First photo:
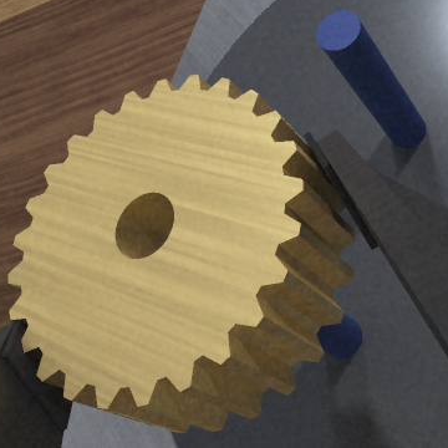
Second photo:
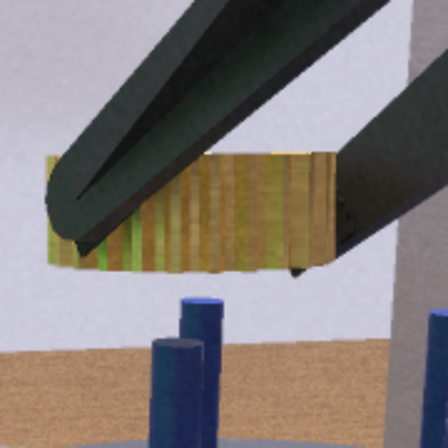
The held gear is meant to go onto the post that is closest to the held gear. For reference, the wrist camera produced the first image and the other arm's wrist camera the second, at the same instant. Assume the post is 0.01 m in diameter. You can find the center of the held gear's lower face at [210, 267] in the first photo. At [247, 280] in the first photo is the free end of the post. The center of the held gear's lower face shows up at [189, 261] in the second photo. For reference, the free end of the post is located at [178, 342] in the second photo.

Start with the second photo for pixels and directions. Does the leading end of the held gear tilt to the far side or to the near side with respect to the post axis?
Near side

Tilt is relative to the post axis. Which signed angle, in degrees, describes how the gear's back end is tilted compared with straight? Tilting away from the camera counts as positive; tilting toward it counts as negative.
+2°

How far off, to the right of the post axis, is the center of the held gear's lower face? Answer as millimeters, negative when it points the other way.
+1.5

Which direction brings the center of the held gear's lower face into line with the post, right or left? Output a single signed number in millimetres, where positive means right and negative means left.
-1.5

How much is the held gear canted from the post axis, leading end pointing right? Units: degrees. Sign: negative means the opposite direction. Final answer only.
+2

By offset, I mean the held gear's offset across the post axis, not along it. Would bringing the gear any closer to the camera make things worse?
Yes

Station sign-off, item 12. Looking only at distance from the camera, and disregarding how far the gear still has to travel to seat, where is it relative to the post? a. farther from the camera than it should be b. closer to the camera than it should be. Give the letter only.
b

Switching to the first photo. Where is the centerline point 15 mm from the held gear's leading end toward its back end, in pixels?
[162, 236]

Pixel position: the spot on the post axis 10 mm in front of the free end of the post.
[222, 266]

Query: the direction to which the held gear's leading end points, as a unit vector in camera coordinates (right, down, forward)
[0.46, 0.48, 0.75]

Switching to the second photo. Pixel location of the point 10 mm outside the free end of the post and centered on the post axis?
[180, 290]

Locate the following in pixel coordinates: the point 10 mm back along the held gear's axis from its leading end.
[189, 208]

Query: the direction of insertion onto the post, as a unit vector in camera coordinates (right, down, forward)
[-0.02, 0.98, 0.18]

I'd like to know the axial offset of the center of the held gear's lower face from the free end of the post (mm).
15.9

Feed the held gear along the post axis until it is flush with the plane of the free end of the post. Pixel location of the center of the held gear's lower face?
[186, 344]

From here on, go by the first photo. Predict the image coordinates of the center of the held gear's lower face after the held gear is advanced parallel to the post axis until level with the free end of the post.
[251, 291]
